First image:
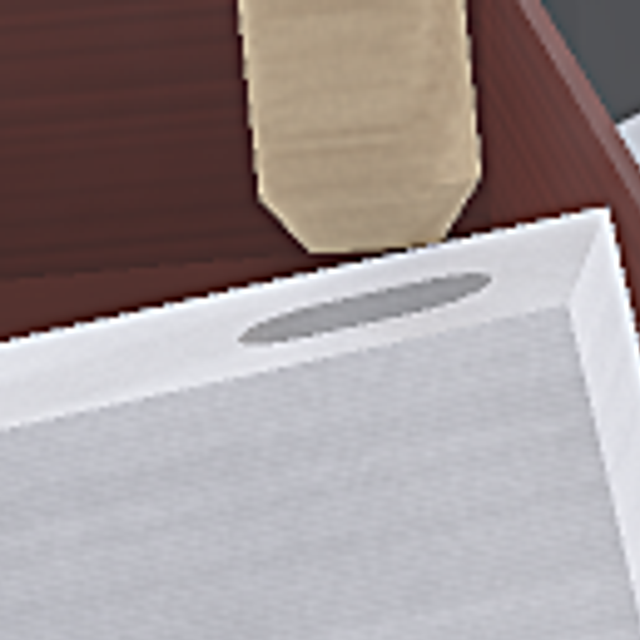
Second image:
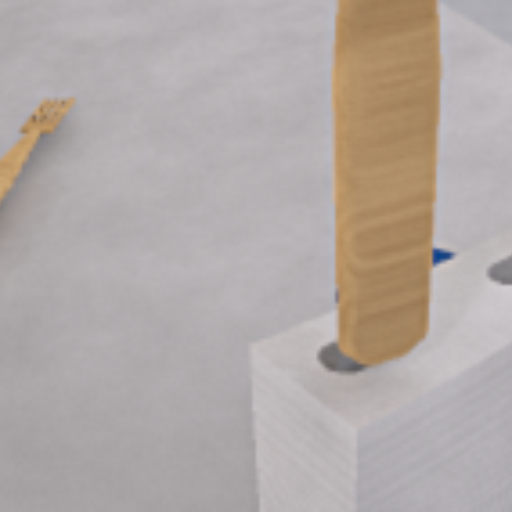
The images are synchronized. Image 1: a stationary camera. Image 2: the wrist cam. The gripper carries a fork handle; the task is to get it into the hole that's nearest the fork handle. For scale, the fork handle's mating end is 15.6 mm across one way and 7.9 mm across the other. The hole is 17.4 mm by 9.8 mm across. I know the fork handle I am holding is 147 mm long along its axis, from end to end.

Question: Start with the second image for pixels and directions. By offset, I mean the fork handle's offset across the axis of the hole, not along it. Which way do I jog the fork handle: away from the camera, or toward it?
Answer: away
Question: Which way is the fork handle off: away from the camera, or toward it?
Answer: toward
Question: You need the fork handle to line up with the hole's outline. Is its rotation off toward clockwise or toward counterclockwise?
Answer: It's off toward clockwise.
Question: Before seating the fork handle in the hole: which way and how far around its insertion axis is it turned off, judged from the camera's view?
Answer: clockwise 16°
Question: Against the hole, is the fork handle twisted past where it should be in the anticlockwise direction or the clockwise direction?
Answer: clockwise
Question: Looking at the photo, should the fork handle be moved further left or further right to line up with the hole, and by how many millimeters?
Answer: Further left, 3.4 mm
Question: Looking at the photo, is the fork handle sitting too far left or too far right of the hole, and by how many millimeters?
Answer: Too far right, 3.4 mm
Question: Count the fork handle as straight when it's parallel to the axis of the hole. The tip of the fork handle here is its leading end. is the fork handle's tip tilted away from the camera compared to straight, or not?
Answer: yes
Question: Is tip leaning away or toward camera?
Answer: away
